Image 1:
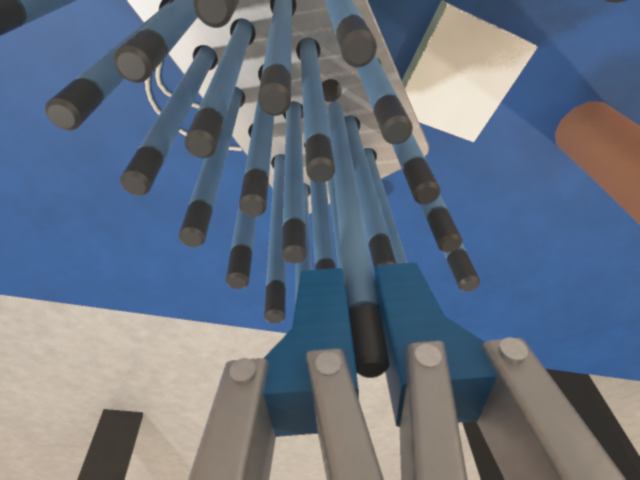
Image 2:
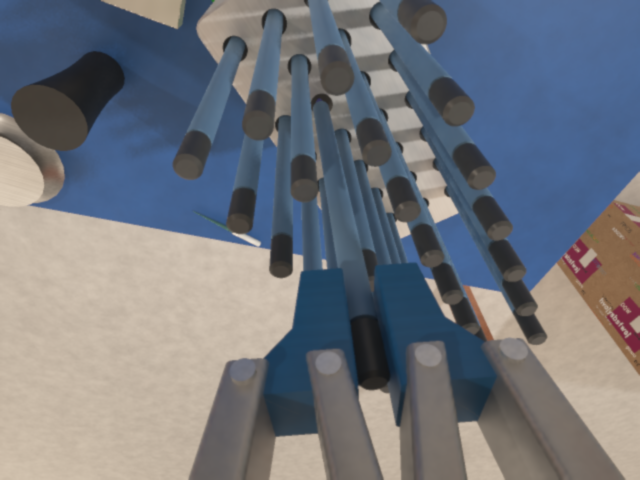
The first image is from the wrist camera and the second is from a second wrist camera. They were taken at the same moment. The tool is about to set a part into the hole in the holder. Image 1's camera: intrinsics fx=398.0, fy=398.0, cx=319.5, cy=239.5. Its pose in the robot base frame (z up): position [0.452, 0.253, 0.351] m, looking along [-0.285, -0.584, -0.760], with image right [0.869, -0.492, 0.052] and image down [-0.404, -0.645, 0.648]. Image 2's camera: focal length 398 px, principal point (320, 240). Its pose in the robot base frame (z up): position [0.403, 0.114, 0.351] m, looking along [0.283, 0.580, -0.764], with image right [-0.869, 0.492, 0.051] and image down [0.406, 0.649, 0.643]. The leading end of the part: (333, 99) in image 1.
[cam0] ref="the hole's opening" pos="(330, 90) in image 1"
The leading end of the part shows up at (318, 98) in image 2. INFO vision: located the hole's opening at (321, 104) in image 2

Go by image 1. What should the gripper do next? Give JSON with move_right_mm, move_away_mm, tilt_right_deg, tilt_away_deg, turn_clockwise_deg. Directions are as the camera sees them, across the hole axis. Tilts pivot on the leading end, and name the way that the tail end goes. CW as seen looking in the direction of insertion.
{"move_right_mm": -0.6, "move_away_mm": -4.0, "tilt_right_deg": 1, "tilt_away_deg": 2, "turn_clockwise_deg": 0}
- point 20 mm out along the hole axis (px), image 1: (333, 107)
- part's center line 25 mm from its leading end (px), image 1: (336, 120)
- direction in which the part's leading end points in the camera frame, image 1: [-0.02, -0.63, 0.78]
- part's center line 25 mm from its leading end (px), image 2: (323, 120)
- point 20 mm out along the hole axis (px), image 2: (324, 121)
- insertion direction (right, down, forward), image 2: [-0.05, -0.64, 0.76]
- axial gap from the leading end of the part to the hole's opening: 1.3 mm
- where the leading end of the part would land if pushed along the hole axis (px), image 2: (318, 97)
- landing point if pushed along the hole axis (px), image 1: (333, 98)

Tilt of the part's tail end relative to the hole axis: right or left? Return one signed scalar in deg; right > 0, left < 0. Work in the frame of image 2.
1

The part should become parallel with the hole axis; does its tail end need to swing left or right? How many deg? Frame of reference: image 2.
left, 1 degree

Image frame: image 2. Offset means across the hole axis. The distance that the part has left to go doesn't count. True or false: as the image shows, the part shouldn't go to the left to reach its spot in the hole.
True

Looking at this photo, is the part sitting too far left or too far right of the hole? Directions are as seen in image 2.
It's sitting too far left.
